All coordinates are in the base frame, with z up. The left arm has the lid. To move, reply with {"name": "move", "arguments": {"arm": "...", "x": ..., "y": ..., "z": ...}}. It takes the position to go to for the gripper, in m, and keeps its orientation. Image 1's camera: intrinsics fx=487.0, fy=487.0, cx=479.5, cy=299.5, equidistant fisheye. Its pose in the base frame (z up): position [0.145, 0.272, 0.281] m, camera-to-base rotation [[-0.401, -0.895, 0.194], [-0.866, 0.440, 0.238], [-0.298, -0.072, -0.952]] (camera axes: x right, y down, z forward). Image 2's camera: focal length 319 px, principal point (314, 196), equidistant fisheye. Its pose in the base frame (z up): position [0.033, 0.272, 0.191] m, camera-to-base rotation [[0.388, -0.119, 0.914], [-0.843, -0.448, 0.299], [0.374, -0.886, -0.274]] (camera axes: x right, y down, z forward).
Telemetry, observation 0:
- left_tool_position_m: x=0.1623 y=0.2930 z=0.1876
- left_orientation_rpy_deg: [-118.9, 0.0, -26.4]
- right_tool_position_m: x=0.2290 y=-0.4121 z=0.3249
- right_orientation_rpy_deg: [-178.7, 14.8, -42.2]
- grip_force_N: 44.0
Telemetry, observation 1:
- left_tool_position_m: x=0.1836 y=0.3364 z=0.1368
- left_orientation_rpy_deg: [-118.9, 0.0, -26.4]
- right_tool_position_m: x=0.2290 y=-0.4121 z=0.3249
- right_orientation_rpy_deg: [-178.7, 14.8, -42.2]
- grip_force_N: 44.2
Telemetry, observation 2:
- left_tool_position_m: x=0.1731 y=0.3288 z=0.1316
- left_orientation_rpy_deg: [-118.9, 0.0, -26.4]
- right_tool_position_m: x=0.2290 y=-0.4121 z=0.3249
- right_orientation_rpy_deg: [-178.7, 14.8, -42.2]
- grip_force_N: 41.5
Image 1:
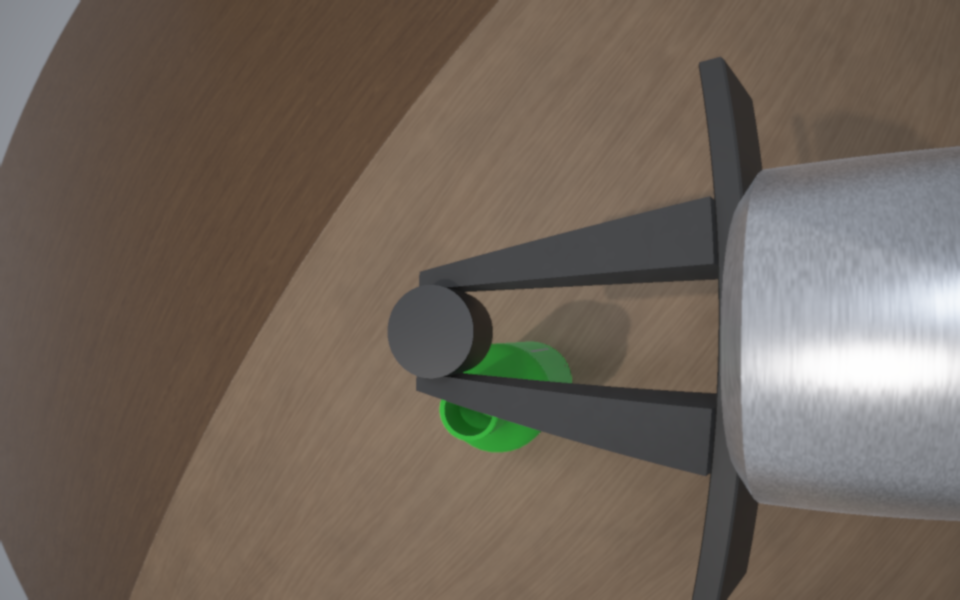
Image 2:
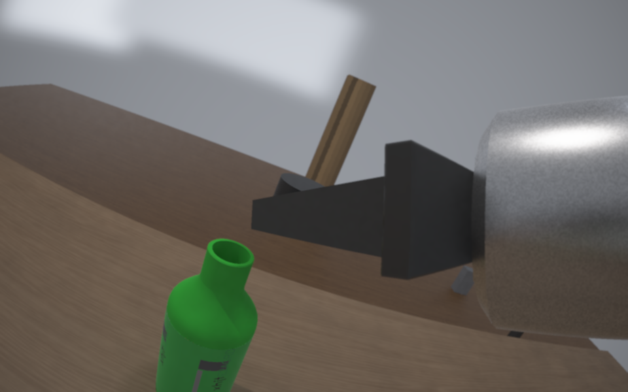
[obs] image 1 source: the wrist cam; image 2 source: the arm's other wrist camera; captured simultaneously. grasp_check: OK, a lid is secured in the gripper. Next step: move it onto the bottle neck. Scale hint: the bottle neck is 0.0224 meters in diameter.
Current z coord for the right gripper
0.3249 m
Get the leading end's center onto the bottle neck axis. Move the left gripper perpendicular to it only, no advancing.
{"name": "move", "arguments": {"arm": "left", "x": 0.1478, "y": 0.3416, "z": 0.1316}}
